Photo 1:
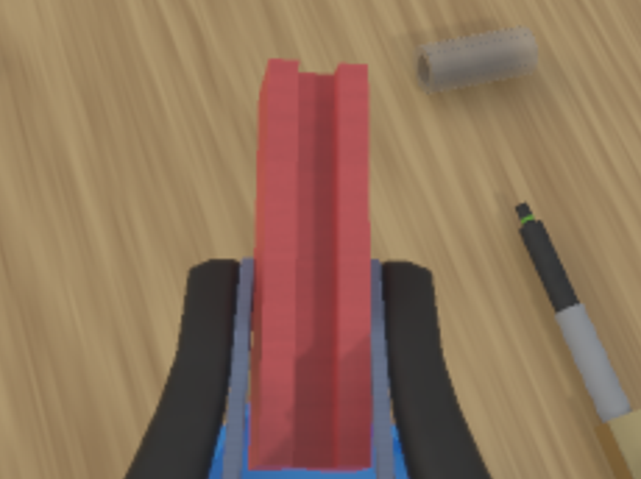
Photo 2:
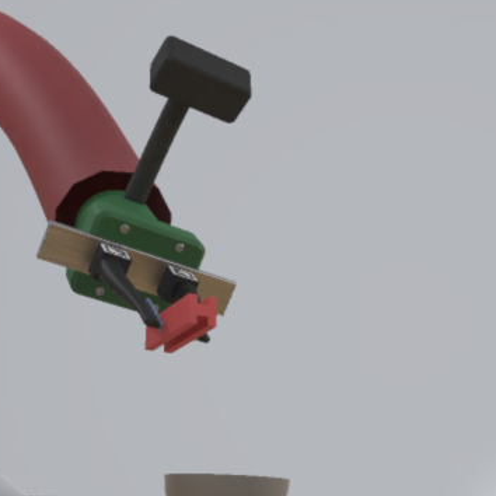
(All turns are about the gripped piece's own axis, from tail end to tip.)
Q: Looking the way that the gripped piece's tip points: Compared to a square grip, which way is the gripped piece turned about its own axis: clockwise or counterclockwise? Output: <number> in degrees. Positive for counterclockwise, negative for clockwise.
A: -8
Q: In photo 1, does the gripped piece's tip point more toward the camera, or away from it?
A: away
